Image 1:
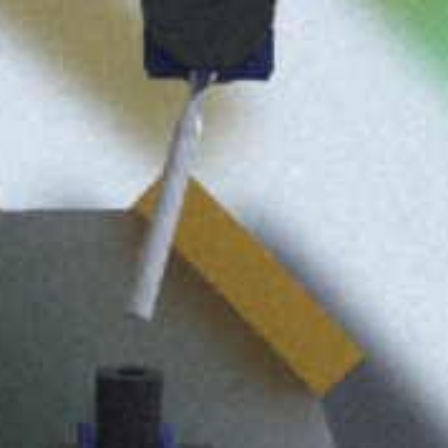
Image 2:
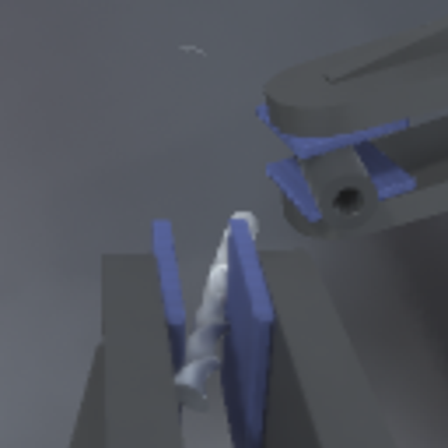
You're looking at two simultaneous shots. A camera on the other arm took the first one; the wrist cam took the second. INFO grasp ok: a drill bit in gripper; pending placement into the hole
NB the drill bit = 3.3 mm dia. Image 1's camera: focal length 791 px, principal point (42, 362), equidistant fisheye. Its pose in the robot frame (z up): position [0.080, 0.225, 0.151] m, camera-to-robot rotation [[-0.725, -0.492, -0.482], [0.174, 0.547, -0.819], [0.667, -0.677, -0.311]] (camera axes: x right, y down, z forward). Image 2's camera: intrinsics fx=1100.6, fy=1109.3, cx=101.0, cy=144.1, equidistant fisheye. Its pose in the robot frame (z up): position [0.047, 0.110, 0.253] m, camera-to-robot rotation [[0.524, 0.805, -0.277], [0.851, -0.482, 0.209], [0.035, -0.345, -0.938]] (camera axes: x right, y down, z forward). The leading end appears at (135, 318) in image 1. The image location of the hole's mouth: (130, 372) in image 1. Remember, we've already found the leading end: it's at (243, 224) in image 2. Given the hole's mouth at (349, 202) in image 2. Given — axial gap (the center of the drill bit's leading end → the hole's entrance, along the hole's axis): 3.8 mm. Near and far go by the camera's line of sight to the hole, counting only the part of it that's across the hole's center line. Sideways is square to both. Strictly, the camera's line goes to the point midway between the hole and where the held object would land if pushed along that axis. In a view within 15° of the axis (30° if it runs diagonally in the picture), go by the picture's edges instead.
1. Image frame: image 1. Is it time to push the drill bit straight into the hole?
Not yet. Swing the drill bit's tail end 14 deg to the left and 11 deg nearer to the camera, pivoting on its leading end. Move the drill bit 13 mm nearer to the camera. Then slide it straight in.
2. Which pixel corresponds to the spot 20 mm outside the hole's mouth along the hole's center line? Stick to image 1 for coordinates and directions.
(134, 183)
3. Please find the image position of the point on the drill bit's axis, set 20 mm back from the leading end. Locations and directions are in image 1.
(178, 164)
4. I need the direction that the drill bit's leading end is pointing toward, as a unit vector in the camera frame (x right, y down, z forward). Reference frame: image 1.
[-0.28, 0.96, 0.04]
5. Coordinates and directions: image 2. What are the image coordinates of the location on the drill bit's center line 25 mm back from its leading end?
(224, 286)
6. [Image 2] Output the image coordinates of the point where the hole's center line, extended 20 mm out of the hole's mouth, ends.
(390, 286)
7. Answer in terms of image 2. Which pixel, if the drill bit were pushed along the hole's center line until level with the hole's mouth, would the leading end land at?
(239, 209)
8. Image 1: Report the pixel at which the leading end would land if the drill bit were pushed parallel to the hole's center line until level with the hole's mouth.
(134, 349)
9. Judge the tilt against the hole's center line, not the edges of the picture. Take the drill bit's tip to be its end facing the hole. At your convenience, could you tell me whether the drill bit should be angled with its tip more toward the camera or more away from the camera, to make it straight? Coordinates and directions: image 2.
Toward
